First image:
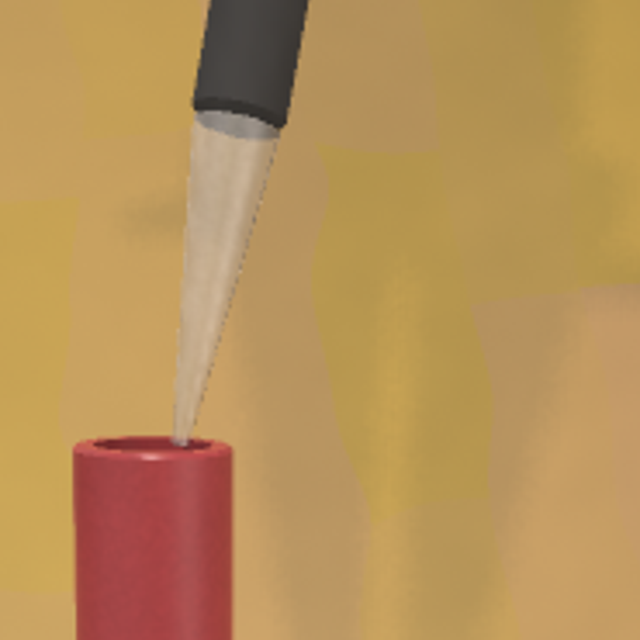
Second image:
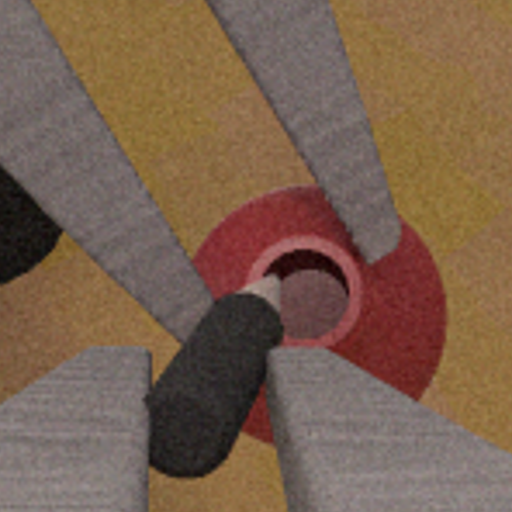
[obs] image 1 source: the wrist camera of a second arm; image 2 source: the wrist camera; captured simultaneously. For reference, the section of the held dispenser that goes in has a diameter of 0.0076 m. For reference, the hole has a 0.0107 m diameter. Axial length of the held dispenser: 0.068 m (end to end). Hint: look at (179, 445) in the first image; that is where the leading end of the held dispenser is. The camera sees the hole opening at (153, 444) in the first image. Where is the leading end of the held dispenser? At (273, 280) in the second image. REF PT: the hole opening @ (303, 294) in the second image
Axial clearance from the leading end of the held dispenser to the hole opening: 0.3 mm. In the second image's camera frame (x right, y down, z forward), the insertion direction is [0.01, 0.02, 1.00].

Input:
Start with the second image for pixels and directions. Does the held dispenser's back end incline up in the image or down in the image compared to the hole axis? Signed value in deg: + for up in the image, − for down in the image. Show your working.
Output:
Tip at (273, 280)
50 mm back along its center line: (213, 381)
If it were straight, that would be at (246, 234)
The difference has a component of 145.6 px down in the image
At about 11.19 px/mm, that's 145.6 / 11.19 = 13.0 mm
Its back end leans asin(13.0 / 50) = 15° that way, so its tip points up in the image
=> -15
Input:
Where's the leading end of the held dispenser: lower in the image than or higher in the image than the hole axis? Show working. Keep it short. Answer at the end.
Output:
Tip at (273, 280), hole at (303, 294)
Gap along the axis ≈ 0.3 mm
Pushed straight in, it lands at (273, 281)
Its miss has a component of 13.4 px up in the image
Scale that way ≈ 8.54 px/mm
Offset = 13.4 / 8.54 = 1.6 mm
=> higher
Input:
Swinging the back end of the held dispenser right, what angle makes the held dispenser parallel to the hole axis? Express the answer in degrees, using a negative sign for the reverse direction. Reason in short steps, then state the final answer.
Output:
Tip at (273, 280)
50 mm back along its center line: (213, 381)
If it were straight, that would be at (246, 234)
The difference has a component of 34.8 px left
At about 11.2 px/mm, that's 34.8 / 11.2 = 3.1 mm
Its back end leans asin(3.1 / 50) = 4° that way, so its tip points right
=> 4
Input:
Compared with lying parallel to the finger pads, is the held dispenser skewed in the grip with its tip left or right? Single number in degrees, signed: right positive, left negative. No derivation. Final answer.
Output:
9
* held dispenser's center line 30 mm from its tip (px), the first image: (242, 98)
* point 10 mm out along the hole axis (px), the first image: (152, 329)
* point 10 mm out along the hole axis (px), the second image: (301, 287)
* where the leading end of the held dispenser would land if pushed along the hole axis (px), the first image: (179, 449)
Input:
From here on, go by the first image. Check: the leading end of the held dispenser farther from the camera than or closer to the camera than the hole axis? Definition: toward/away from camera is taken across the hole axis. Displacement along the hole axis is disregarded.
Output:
closer
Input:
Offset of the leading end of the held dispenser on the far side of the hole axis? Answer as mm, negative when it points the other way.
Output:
-3.1
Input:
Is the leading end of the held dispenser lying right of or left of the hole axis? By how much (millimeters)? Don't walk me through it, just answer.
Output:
right, 2.3 mm
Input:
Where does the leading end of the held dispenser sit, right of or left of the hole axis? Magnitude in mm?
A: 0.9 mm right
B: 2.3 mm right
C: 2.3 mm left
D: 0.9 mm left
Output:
B
